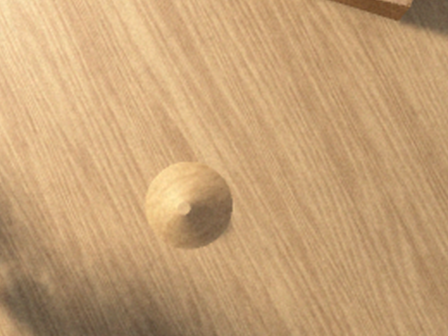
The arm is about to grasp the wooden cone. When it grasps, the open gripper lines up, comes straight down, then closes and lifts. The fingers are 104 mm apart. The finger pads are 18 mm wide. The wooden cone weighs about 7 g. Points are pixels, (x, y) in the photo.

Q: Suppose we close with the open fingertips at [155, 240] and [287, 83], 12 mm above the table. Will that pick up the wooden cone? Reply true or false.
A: false
